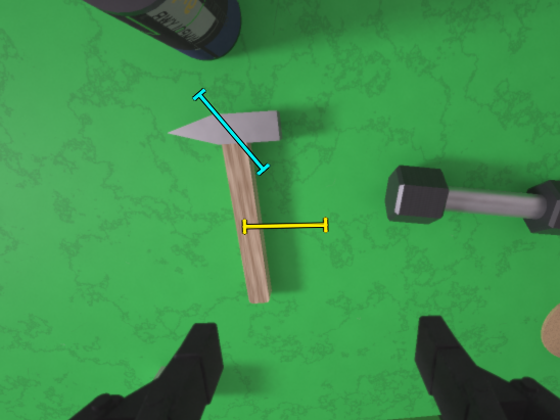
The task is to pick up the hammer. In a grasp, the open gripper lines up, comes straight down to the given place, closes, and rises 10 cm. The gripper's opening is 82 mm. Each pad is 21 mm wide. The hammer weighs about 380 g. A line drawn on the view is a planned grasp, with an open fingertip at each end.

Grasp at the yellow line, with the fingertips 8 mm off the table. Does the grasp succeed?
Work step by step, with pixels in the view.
Open fingertips: (244, 226) and (325, 224)
Way in: a finger hits the hammer at (234, 219).
Answer: No.
